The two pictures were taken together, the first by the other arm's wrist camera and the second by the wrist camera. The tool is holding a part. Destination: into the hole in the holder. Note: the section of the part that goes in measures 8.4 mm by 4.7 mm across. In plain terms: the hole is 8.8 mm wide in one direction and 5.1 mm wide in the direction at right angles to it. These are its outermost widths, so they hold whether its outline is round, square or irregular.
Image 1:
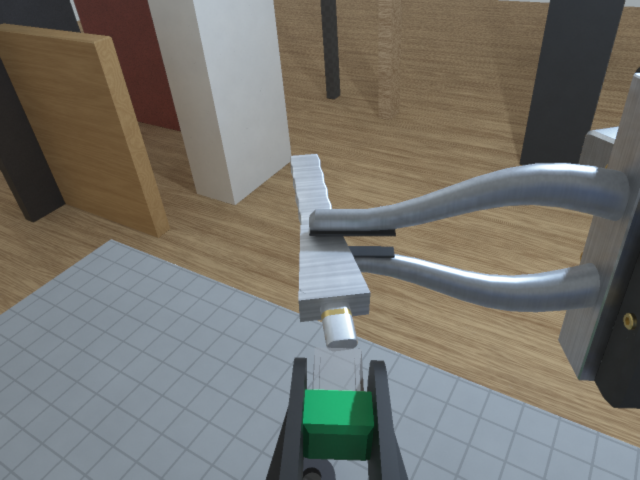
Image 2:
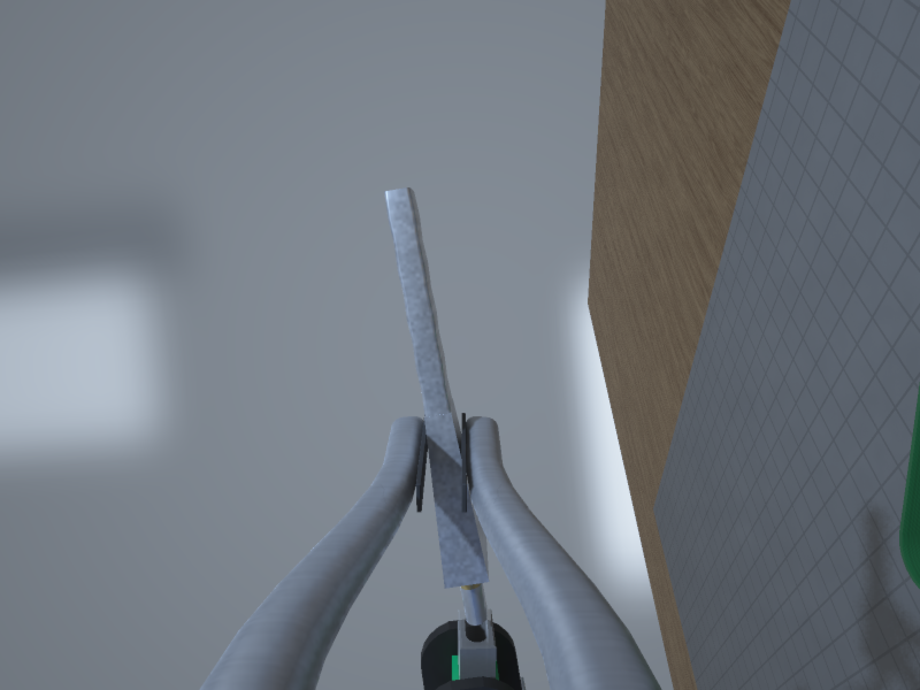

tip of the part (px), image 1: (342, 345)
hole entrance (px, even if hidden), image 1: (337, 358)
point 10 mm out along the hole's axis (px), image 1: (337, 331)
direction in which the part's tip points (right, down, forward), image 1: [0.13, 0.64, -0.75]
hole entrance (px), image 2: (476, 627)
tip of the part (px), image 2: (476, 613)
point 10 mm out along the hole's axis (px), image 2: (476, 590)
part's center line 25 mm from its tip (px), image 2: (457, 509)
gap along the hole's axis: 5 mm
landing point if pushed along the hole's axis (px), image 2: (476, 631)
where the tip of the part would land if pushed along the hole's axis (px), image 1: (342, 358)
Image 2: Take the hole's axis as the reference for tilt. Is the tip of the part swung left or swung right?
It's swung right.
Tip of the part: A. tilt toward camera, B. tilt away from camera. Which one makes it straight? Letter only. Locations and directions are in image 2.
B
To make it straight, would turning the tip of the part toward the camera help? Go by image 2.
No
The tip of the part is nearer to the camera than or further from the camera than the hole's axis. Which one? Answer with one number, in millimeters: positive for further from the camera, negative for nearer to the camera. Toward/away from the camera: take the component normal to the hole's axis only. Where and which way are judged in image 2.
-1
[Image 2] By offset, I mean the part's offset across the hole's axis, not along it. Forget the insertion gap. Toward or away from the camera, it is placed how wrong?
Too much toward the camera
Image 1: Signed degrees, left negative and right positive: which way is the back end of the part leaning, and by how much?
-9°
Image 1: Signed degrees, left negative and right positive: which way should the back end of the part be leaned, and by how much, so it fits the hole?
+9°
